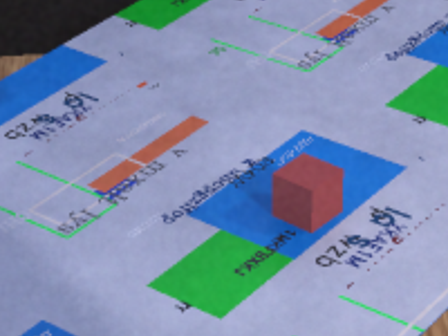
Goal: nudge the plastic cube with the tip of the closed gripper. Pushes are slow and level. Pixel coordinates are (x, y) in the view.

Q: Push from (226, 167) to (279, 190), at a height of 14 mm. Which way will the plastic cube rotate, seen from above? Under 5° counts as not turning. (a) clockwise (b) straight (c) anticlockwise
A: c
